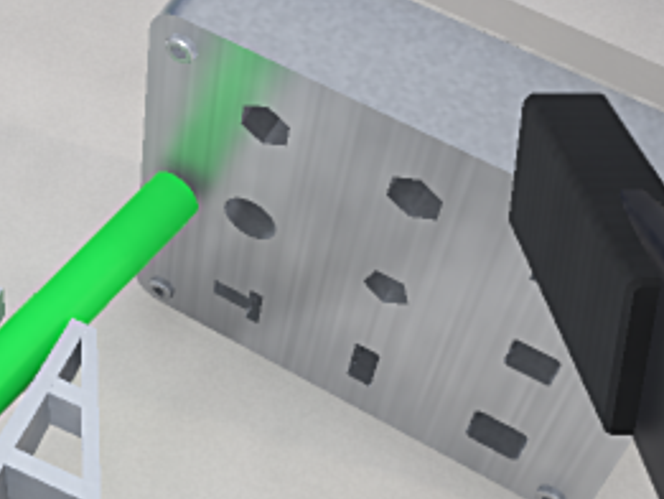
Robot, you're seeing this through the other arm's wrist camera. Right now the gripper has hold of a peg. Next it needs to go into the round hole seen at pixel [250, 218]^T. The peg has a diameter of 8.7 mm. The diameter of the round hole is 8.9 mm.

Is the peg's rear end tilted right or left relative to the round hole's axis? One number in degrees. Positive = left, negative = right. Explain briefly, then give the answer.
Leading end at (175, 193)
30 mm back along its center line: (48, 322)
If it were straight, that would be at (70, 338)
The difference has a component of 27.0 px left
At about 6.94 px/mm, that's 27.0 / 6.94 = 3.9 mm
Its rear end leans asin(3.9 / 30) = 7° that way, so its leading end points right
=> 7
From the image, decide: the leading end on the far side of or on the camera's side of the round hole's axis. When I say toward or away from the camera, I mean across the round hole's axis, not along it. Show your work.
Leading end at (175, 193), round hole at (250, 218)
Gap along the axis ≈ 1.4 mm
Pushed straight in, it lands at (180, 187)
Its miss has a component of 14.6 px away from the camera
Scale that way ≈ 3.42 px/mm
Offset = 14.6 / 3.42 = 4.3 mm
=> far side
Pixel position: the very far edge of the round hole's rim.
(240, 230)
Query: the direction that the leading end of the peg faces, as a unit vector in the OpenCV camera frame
[0.63, -0.60, 0.50]
